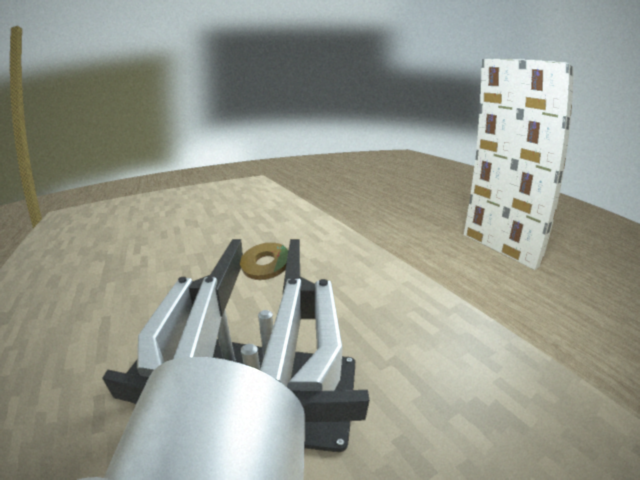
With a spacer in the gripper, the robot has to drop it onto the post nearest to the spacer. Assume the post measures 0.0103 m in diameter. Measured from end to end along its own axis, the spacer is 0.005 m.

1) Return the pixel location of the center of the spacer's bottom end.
[265, 263]
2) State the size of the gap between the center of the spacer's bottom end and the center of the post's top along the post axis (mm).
37.1
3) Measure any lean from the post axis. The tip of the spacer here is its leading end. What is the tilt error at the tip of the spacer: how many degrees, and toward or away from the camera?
11° away from the camera
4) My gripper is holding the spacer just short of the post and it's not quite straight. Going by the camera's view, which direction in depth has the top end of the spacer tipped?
Toward the camera
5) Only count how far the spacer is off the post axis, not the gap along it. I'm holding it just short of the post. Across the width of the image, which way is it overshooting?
To the right.
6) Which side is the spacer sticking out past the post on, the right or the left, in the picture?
right
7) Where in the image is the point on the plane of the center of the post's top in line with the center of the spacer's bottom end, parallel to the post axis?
[269, 308]
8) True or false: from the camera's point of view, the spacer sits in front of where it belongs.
False
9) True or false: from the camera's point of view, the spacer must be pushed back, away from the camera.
False
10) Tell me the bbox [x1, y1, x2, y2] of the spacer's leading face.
[241, 247, 290, 280]
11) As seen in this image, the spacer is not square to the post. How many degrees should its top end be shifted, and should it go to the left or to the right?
9 degrees, to the right
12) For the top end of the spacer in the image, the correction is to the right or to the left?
right
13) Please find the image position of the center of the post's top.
[264, 312]
